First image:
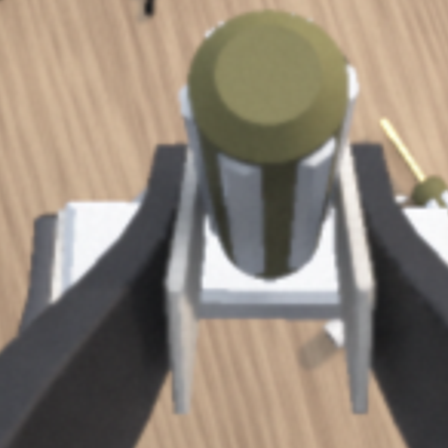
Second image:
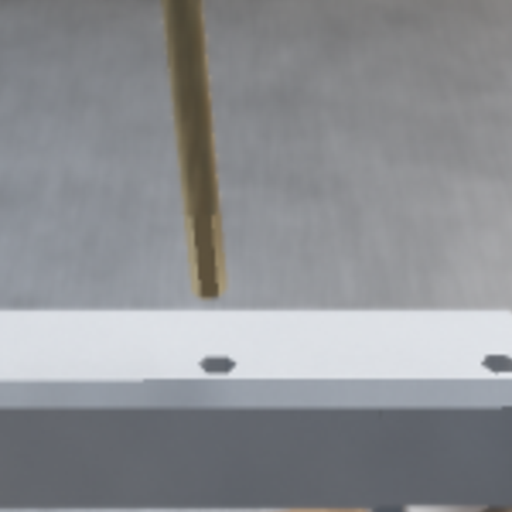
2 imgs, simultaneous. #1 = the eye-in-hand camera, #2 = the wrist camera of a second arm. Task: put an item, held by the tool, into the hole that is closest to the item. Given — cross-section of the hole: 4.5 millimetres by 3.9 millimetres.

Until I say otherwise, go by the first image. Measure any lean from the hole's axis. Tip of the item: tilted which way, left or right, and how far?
3.2° to the right
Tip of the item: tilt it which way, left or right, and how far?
3.2° to the left
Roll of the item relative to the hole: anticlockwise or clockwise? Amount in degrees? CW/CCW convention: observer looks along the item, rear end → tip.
Unclear from this view: probably between 20.0 degrees clockwise and 20.0 degrees anticlockwise. A closer look or another angle would help.
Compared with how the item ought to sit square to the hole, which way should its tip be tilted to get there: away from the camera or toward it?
Toward it
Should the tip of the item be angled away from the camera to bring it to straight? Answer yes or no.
no
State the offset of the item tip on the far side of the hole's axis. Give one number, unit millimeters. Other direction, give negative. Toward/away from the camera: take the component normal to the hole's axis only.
-3
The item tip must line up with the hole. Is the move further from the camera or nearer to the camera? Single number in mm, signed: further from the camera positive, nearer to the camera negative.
3
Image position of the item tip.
[269, 272]
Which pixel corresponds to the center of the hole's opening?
[269, 273]
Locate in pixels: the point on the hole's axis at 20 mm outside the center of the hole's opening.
[278, 244]
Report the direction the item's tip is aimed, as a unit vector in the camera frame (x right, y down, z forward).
[0.01, 0.29, 0.96]
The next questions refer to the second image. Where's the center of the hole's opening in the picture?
[217, 364]
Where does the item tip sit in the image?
[209, 292]
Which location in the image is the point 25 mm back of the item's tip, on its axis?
[187, 66]
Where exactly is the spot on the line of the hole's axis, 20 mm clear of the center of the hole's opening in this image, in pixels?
[218, 198]
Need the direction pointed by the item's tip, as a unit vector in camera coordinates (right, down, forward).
[0.08, 0.81, 0.58]
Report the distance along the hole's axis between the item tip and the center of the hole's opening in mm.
11 mm
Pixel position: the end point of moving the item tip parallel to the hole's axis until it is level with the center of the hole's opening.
[209, 377]
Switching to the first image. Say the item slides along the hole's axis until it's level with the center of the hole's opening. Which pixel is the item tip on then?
[265, 287]
